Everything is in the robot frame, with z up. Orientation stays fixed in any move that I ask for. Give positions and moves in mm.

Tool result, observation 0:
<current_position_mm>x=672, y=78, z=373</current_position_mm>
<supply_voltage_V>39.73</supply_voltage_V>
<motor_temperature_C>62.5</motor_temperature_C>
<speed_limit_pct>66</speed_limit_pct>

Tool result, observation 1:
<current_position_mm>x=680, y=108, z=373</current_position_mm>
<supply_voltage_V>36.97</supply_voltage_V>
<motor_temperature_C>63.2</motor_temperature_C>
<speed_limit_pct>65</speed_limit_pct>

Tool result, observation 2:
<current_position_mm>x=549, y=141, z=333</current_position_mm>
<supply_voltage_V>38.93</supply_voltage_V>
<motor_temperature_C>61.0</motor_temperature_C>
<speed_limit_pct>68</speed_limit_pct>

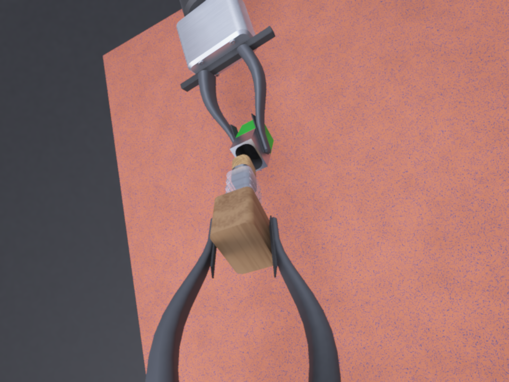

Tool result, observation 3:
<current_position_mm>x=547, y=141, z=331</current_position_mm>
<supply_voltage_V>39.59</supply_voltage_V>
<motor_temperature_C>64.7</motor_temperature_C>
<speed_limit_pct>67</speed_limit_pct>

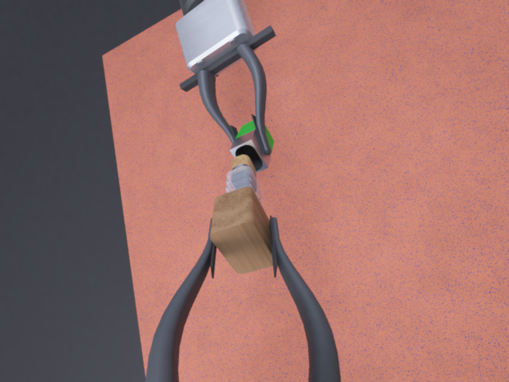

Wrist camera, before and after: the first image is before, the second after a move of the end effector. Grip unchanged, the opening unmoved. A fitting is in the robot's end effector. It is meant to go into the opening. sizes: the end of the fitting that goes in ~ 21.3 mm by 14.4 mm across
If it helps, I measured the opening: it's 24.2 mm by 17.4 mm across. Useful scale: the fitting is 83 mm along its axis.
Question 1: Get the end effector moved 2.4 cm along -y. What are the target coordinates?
x=547, y=117, z=331
